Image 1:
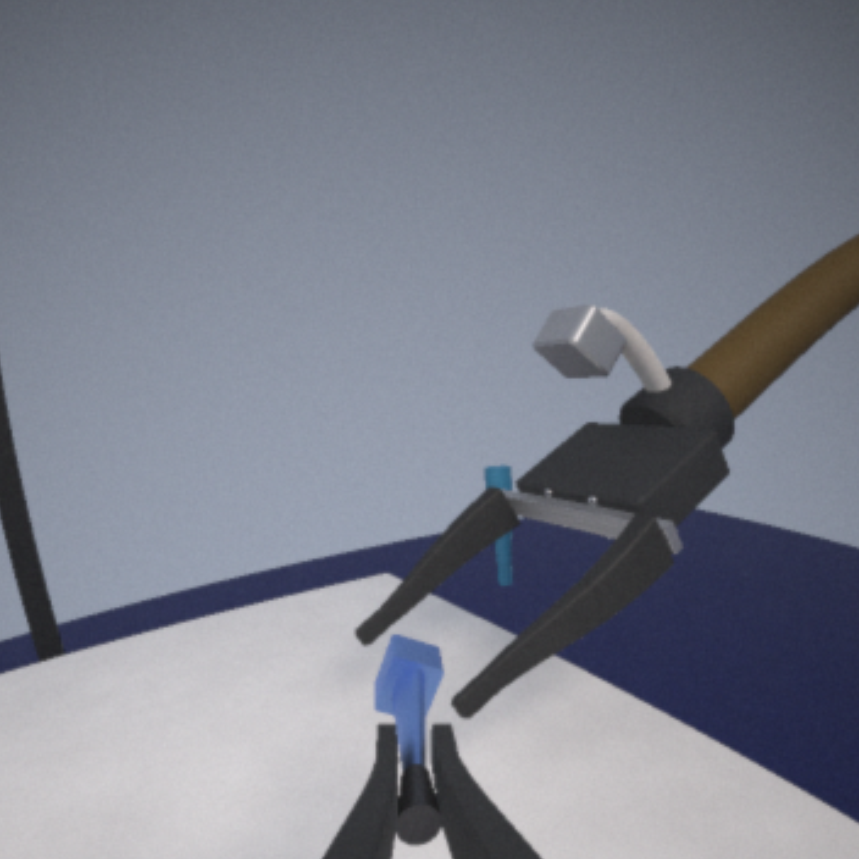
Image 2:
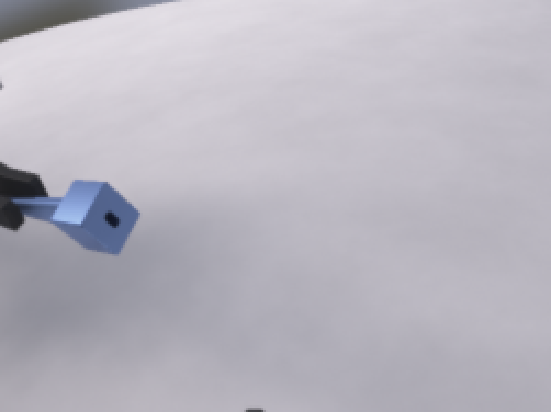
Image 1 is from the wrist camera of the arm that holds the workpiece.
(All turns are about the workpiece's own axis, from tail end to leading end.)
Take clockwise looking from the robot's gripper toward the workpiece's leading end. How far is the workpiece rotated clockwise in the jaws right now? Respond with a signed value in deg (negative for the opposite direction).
18
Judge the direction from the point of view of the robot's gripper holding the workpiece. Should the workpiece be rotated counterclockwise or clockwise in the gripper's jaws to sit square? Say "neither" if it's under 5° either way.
counterclockwise
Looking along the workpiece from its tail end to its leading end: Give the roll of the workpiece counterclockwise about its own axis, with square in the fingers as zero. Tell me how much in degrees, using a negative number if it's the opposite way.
-18
